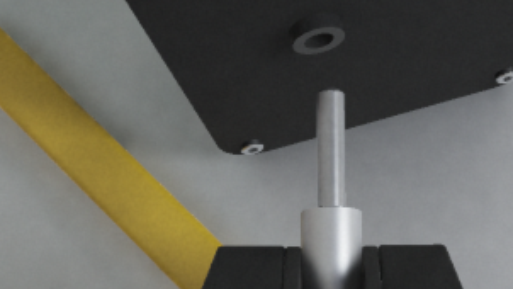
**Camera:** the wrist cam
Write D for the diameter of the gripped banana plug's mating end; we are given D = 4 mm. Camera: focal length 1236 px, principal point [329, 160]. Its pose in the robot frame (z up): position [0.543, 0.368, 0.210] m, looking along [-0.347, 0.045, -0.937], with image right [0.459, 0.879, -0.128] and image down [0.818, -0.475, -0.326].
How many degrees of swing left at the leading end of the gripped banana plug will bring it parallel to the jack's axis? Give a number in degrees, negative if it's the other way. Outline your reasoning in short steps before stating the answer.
Leading end at [330, 90]
20 mm back along its center line: [331, 226]
If it were straight, that would be at [364, 217]
The difference has a component of 34.6 px left
At about 7.13 px/mm, that's 34.6 / 7.13 = 4.9 mm
Its tail end leans asin(4.9 / 20) = 14° that way, so its leading end points right
Answer: +14
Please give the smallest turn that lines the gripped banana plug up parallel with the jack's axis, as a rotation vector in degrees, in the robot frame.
[-1, -6, 14]
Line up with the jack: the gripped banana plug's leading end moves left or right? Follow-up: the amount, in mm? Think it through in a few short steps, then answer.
Leading end at [330, 90], jack at [319, 40]
Gap along the axis ≈ 7.9 mm
Pushed straight in, it lands at [317, 43]
Its miss has a component of 2.0 px left
Scale that way ≈ 6.81 px/mm
Offset = 2.0 / 6.81 = 0.3 mm
Answer: right, 0.3 mm
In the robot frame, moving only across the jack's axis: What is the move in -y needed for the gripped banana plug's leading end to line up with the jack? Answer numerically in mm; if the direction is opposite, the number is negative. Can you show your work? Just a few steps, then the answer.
Move right ≈ 0.3 mm, along [0.24, 0.97, -0.02]
Move away from the camera ≈ -0.6 mm, along [-0.01, -0.02, -1.00]
y: 0.3 × 0.97 + -0.6 × -0.02 = 0.3 mm
Answer: -0.3
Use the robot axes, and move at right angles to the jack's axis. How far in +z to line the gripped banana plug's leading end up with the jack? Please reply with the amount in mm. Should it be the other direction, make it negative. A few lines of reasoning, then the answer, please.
Move right ≈ 0.3 mm, along [0.24, 0.97, -0.02]
Move away from the camera ≈ -0.6 mm, along [-0.01, -0.02, -1.00]
z: 0.3 × -0.02 + -0.6 × -1.0 = 0.6 mm
Answer: +0.6
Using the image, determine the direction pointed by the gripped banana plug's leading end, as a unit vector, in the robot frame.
[-0.88, 0.47, 0.10]
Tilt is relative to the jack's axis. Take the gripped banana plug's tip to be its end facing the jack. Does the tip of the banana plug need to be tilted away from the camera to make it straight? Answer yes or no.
yes
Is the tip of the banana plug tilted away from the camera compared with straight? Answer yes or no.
no
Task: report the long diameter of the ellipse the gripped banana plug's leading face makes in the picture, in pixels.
19 px
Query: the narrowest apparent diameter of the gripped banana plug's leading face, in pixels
6 px
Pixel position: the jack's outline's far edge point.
[320, 47]
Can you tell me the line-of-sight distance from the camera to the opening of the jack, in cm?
18.2 cm
